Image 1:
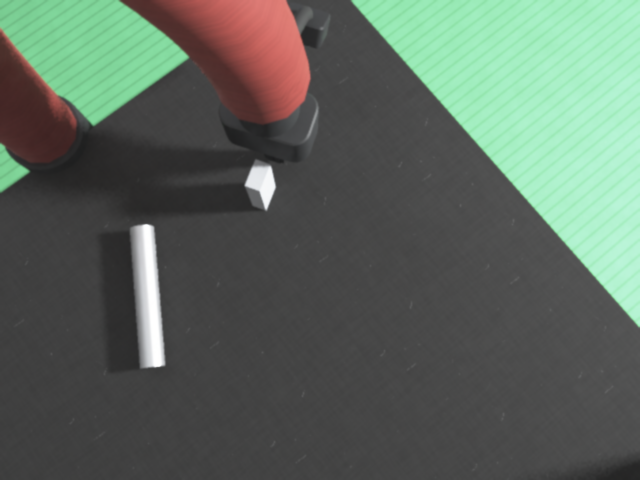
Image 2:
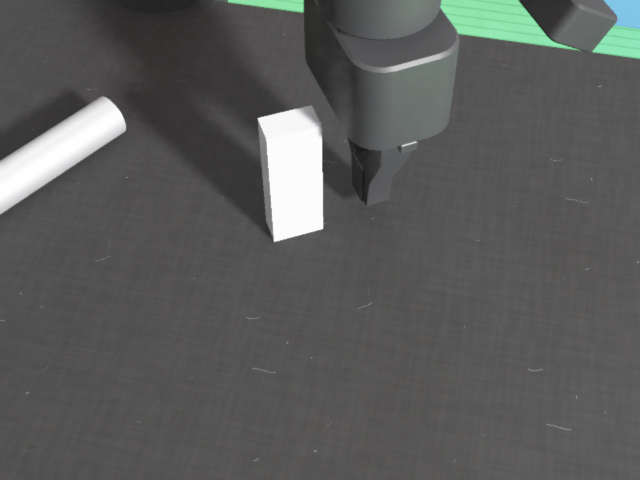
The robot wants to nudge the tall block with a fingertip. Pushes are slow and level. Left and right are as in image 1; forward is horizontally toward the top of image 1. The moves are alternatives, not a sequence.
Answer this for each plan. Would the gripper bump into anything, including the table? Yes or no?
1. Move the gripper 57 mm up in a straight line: No
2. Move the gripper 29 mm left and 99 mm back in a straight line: Yes
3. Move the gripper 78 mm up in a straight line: No
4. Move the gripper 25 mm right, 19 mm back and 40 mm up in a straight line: No
